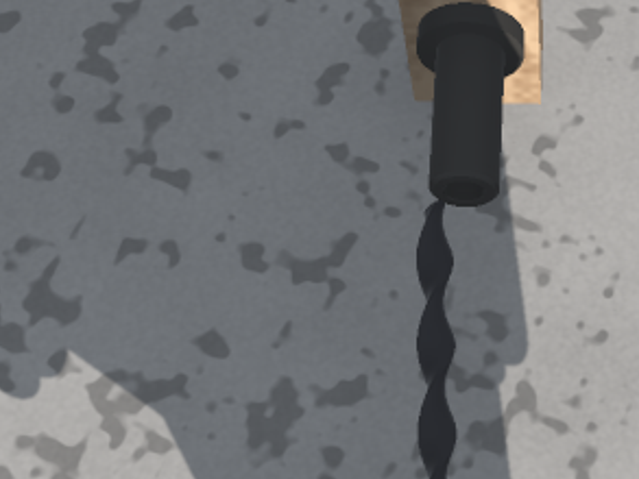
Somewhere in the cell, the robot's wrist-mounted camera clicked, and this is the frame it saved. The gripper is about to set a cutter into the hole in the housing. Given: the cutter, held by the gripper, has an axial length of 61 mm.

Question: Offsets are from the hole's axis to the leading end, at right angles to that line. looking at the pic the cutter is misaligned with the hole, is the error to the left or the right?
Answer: to the left
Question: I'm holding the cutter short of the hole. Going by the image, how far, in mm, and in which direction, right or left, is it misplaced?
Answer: 2.8 mm, left
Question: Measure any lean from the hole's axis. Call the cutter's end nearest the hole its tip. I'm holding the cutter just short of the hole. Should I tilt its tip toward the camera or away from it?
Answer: Toward the camera.
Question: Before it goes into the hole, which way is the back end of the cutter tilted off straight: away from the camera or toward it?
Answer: The back end is tilted 3° toward the camera.
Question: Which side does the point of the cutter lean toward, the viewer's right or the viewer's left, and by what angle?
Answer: The viewer's left, 3°
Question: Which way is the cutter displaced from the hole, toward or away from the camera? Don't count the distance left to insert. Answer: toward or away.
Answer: away
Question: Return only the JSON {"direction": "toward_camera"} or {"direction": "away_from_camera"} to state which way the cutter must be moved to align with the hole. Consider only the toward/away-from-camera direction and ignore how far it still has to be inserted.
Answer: {"direction": "toward_camera"}
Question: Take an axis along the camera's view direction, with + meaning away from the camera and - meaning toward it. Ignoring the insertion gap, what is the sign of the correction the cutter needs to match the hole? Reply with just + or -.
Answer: -
